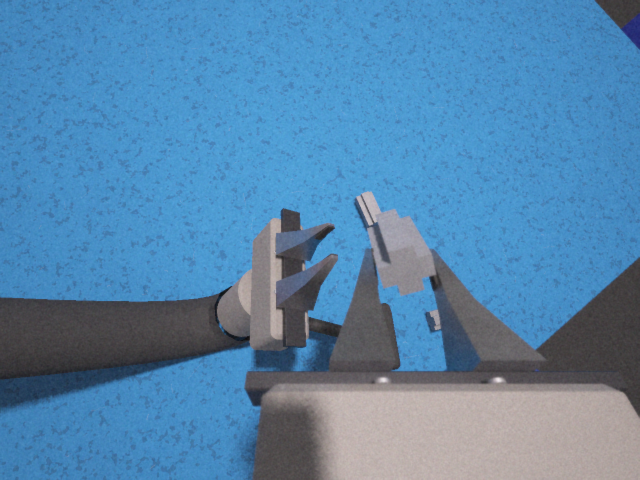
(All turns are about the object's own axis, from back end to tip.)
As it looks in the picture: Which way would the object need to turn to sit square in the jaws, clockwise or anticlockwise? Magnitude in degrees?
Clockwise, 19°
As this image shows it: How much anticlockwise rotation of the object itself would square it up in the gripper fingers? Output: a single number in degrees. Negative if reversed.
-19
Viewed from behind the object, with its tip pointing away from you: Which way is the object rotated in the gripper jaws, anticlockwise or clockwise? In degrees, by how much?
Anticlockwise, 19°
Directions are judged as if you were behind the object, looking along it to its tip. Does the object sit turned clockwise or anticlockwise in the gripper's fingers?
Anticlockwise
